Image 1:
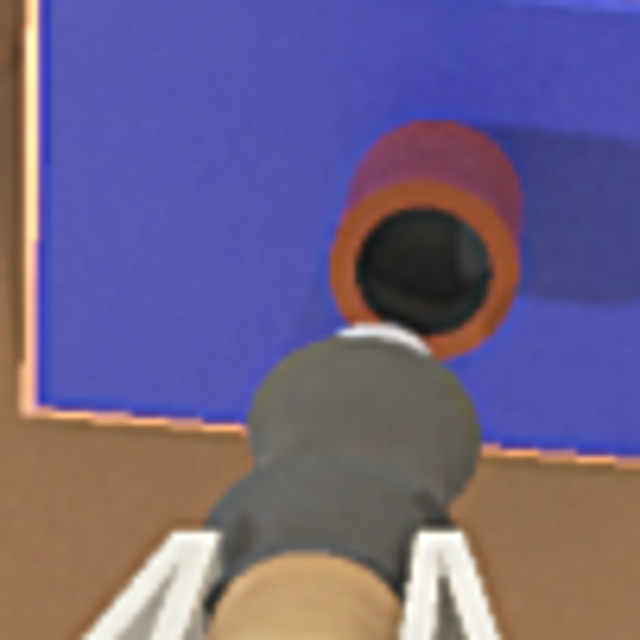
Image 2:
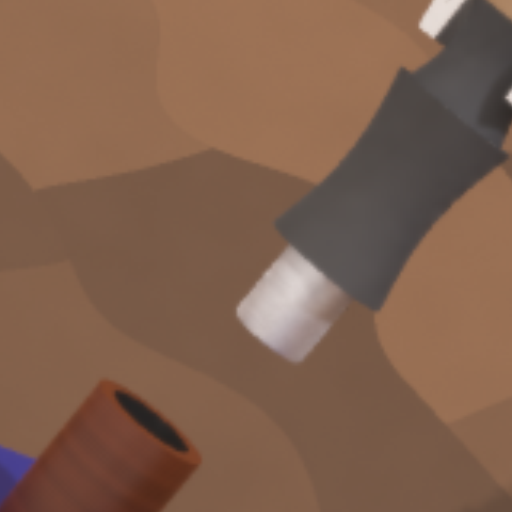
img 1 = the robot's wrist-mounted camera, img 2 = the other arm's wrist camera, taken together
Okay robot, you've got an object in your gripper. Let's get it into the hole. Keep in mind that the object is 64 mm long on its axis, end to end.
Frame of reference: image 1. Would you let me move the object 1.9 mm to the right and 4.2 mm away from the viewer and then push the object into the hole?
Not yet. That move goes the wrong way. Shift the object 1.9 mm to the right and 4.2 mm toward the viewer. Then slide it straight in.
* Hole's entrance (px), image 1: [423, 272]
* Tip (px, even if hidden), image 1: [377, 384]
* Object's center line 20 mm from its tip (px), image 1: [352, 484]
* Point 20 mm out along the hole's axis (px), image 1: [408, 355]
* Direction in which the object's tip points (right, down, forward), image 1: [-0.02, -0.36, 0.93]
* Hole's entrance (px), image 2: [151, 421]
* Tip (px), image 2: [267, 337]
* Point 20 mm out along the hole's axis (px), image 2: [259, 289]
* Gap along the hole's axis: 16.1 mm
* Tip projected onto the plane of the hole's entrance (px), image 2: [180, 441]
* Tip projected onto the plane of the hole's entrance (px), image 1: [391, 316]
